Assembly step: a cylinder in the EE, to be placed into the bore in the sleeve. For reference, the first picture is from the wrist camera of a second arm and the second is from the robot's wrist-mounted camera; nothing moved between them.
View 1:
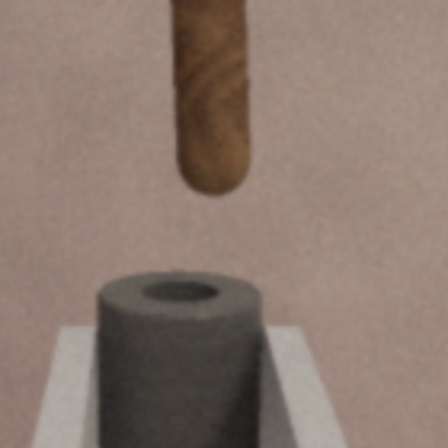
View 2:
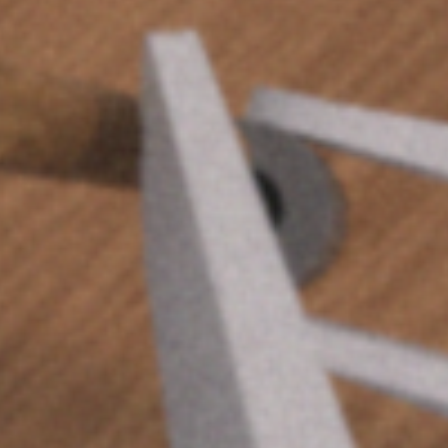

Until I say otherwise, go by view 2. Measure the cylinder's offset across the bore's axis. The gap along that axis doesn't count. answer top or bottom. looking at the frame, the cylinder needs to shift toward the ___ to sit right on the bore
bottom
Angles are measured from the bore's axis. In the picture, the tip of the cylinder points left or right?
right
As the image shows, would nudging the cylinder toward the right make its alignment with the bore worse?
No
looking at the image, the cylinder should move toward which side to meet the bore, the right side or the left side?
the right side
